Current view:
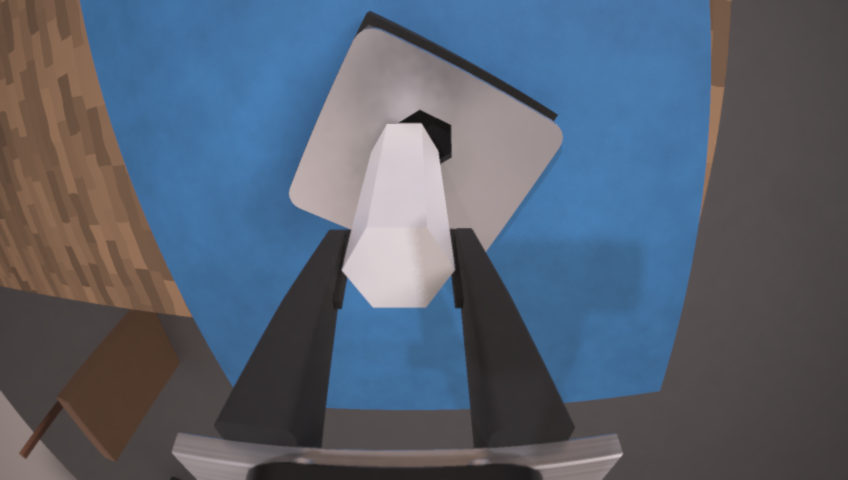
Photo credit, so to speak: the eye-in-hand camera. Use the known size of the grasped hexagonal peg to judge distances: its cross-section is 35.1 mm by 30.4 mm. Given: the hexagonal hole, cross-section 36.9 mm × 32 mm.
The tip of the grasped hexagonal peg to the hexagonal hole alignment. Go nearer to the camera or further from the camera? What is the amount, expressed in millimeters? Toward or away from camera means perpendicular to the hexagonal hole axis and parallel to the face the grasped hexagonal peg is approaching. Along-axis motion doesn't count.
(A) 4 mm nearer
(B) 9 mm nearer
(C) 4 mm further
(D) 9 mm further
A
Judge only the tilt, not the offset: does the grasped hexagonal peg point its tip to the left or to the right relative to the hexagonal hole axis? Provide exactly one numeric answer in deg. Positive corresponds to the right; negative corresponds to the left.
0
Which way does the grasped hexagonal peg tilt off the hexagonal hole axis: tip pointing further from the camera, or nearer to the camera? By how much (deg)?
2 degrees further
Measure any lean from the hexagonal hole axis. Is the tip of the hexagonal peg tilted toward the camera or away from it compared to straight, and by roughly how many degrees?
Away from the camera, 2°
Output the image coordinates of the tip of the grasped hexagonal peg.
(404, 151)
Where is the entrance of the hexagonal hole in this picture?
(421, 142)
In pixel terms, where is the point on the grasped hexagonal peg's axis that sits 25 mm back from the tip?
(403, 169)
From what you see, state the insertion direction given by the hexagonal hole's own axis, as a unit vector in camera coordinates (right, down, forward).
[-0.02, -0.56, 0.83]
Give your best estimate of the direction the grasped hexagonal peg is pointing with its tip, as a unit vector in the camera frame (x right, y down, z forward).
[-0.02, -0.53, 0.85]
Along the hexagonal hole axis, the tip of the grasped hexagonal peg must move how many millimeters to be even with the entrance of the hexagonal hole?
2 mm
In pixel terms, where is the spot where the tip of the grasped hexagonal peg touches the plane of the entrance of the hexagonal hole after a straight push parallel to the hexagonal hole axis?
(404, 149)
